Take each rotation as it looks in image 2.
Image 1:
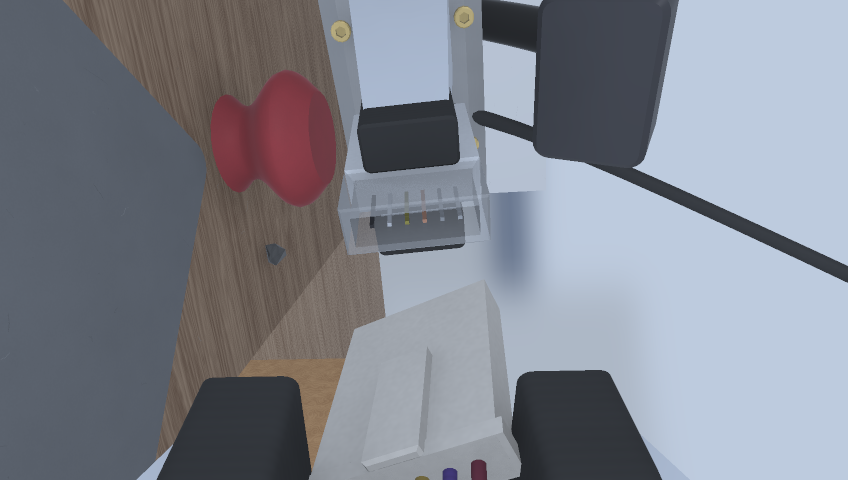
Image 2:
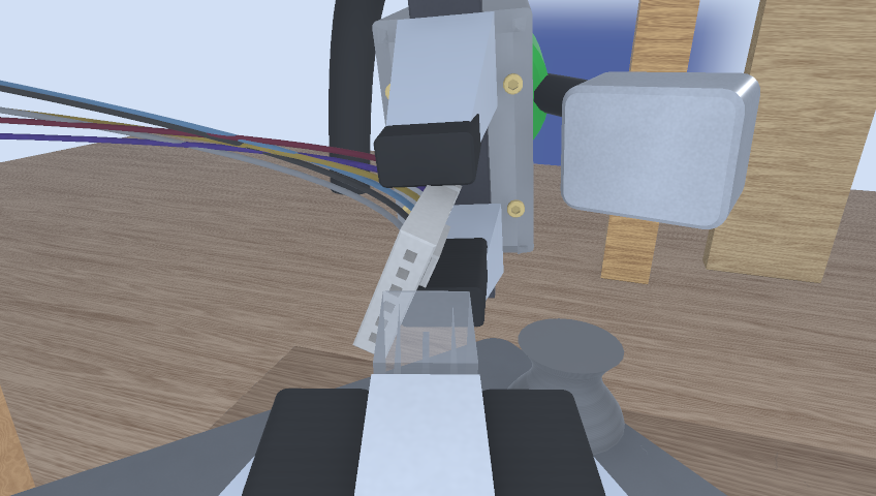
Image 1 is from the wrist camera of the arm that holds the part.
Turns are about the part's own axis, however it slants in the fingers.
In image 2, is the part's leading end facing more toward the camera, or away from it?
toward
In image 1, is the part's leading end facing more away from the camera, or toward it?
away
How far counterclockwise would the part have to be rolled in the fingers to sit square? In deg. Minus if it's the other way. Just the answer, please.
+27
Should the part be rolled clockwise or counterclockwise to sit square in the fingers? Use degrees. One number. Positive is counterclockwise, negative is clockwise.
+27
